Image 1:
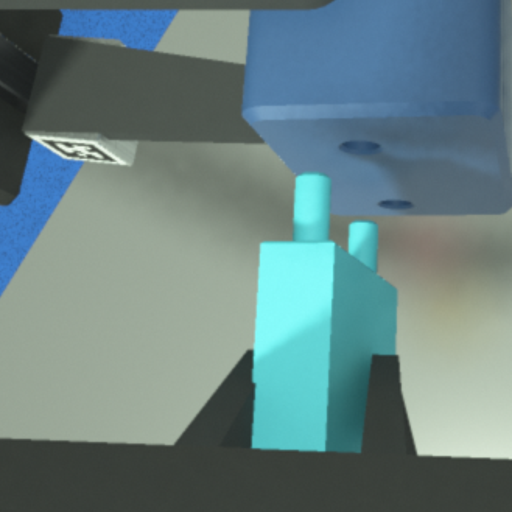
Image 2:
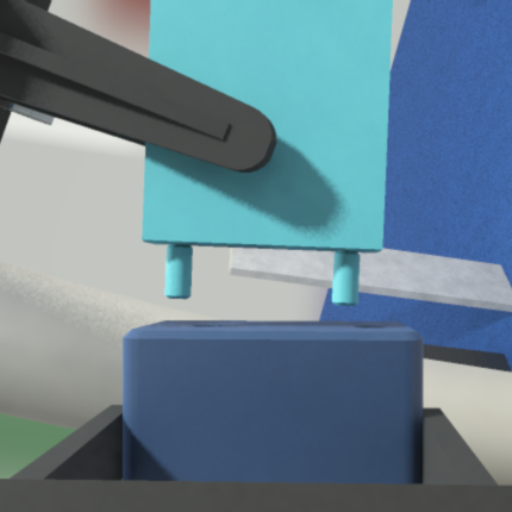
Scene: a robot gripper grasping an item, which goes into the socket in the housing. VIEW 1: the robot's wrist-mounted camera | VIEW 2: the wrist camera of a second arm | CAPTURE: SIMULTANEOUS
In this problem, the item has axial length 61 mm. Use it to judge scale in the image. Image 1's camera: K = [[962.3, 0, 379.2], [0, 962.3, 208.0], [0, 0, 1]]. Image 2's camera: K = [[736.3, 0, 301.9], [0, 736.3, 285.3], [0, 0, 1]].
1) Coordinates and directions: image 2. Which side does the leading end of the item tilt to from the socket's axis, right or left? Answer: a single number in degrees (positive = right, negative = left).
-2

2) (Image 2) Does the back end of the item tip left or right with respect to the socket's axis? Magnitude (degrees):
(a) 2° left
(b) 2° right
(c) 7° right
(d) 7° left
b

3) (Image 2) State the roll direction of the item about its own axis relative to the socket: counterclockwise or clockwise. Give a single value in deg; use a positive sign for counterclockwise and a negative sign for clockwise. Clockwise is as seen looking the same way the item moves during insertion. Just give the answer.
+2

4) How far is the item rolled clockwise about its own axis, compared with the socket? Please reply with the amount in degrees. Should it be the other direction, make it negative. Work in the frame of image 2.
-2

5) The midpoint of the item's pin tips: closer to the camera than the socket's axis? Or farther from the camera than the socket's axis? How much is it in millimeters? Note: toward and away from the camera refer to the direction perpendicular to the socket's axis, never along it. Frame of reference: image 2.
closer, 4.6 mm

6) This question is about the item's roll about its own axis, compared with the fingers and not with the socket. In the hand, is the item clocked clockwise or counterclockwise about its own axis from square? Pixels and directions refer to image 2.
counterclockwise

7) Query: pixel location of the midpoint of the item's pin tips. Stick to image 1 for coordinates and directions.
(341, 201)

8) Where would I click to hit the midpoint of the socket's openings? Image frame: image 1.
(380, 179)

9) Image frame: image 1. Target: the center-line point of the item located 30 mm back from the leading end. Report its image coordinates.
(333, 398)

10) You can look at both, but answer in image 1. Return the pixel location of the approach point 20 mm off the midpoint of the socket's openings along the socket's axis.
(375, 303)

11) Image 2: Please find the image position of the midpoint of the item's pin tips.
(261, 302)

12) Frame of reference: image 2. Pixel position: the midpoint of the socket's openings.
(288, 326)

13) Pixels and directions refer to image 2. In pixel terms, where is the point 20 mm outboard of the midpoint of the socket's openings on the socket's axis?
(289, 225)

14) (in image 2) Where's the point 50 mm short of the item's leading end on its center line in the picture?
(271, 39)

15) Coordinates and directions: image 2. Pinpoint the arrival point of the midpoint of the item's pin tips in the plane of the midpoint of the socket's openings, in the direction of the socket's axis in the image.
(261, 327)

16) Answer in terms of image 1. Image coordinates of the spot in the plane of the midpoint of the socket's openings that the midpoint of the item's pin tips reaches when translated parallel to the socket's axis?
(343, 170)
